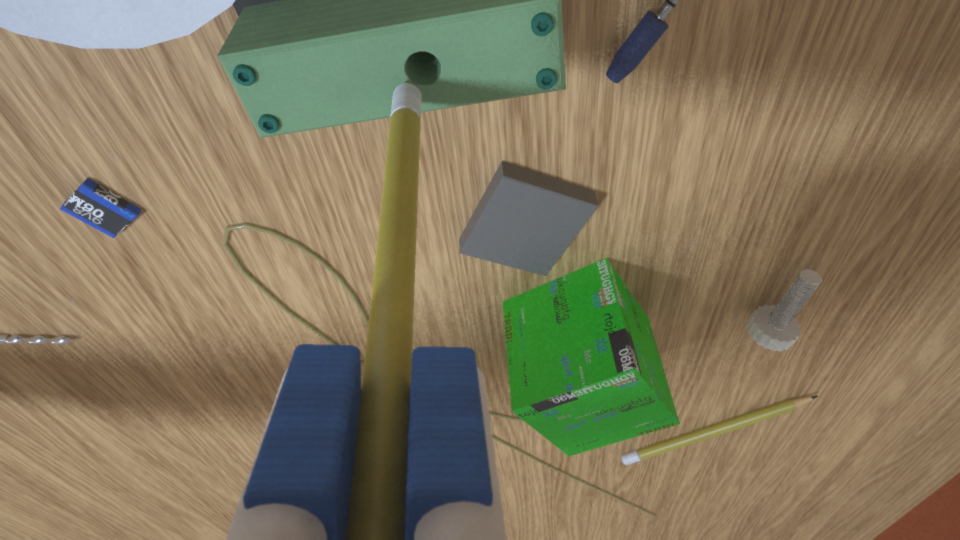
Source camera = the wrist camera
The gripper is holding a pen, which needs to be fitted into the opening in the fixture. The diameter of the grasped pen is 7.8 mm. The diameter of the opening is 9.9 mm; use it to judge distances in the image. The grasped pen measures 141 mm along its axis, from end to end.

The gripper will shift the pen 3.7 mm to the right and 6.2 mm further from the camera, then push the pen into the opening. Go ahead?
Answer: No. That move goes the wrong way. Swing the pen's back end 2° further from the camera, pivoting on its leading end. Shift the pen 3.7 mm to the right and 6.2 mm nearer to the camera. Then slide it straight in.
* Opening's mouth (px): [423, 69]
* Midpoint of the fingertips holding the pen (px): [386, 390]
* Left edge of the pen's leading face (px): [396, 93]
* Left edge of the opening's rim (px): [404, 67]
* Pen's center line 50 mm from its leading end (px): [399, 211]
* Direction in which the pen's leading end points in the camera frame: [-0.05, -0.71, 0.70]
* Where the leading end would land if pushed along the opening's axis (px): [407, 88]
